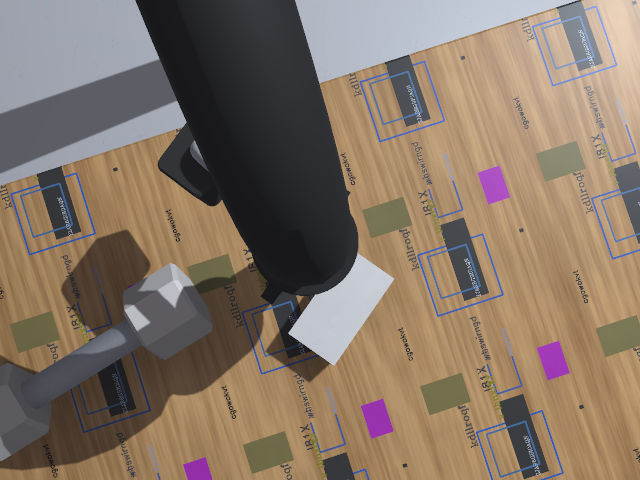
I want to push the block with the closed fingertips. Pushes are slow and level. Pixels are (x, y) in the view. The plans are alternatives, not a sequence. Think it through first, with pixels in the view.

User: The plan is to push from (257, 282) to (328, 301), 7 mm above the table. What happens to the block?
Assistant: Center of mass: (340, 305)
The line of the push goes through the center of mass.
That leaves almost no lever to turn it.
Answer: It slides along with almost no turn.

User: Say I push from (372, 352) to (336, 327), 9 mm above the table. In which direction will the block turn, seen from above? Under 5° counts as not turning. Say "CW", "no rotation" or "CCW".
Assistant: Center of mass: (340, 305)
Looking along the push, its line passes 17 mm left of the center of mass.
Pushing on the left turns it clockwise.
Answer: CW
